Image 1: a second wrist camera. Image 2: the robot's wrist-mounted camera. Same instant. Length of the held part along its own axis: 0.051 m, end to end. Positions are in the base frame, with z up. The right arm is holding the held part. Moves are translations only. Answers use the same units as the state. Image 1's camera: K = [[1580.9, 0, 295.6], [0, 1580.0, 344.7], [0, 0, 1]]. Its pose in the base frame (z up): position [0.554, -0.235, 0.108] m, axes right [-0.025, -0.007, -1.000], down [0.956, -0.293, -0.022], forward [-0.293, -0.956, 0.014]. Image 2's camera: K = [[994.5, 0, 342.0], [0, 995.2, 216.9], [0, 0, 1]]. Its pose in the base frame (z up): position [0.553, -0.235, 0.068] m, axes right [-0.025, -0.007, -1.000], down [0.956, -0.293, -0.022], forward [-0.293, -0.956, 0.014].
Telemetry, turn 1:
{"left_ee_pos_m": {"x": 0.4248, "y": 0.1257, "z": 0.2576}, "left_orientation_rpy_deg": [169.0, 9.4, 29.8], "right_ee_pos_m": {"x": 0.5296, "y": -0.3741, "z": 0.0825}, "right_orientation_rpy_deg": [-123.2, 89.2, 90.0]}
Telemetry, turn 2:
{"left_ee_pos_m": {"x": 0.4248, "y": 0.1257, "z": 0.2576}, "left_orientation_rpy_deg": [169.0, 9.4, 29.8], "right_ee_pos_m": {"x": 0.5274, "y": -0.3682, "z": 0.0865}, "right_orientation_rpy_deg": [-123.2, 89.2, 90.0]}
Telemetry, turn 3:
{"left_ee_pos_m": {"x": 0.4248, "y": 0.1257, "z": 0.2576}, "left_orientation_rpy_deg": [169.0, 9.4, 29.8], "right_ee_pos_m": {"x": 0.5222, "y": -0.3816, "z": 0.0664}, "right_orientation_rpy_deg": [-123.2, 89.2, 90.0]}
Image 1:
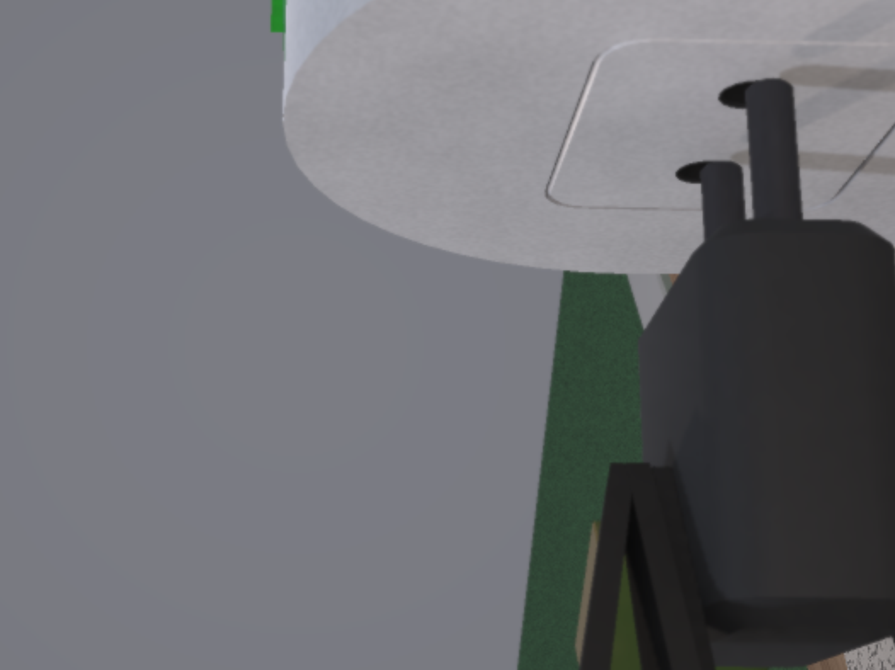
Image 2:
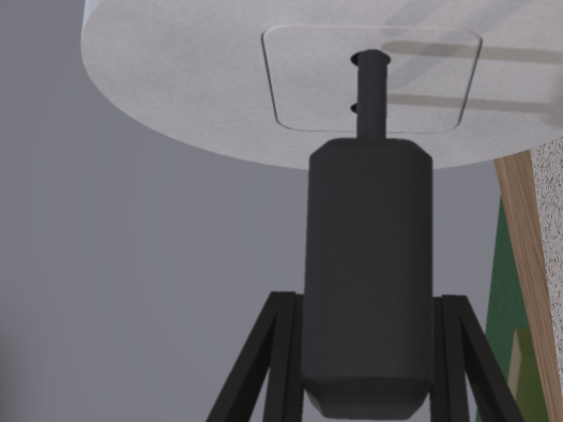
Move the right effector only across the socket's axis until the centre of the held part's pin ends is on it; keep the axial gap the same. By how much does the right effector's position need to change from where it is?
{"x": 0.0000, "y": -0.0047, "z": 0.0004}

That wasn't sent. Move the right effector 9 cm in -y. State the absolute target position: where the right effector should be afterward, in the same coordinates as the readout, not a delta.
{"x": 0.5222, "y": -0.4716, "z": 0.0664}

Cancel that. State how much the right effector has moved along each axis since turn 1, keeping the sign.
{"x": -0.0074, "y": -0.0075, "z": -0.0161}
